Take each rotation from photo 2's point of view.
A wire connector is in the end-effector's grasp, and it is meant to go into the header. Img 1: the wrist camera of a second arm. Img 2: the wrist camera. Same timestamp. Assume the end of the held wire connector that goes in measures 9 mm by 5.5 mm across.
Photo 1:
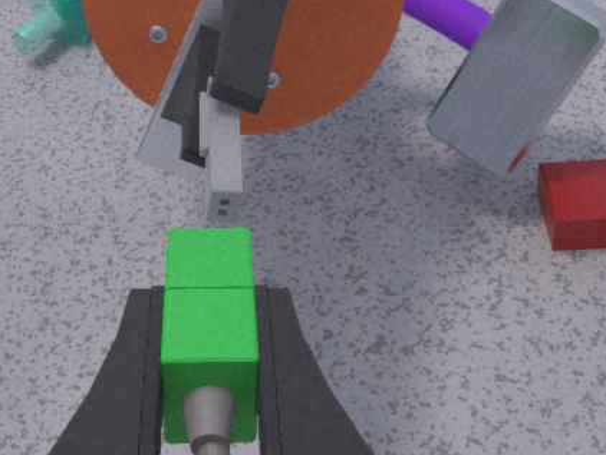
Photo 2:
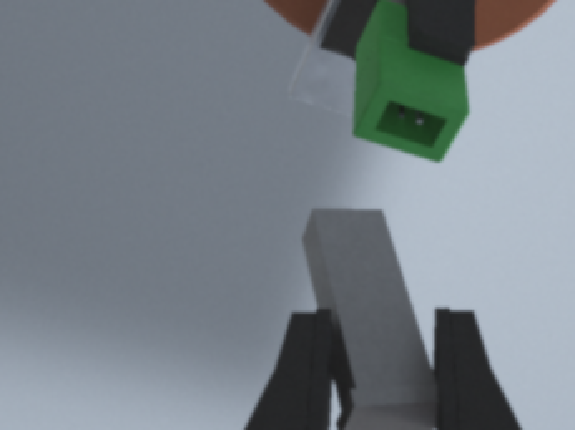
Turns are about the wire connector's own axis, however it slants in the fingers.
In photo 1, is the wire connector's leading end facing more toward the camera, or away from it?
toward
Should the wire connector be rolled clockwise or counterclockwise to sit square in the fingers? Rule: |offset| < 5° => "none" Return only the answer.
counterclockwise
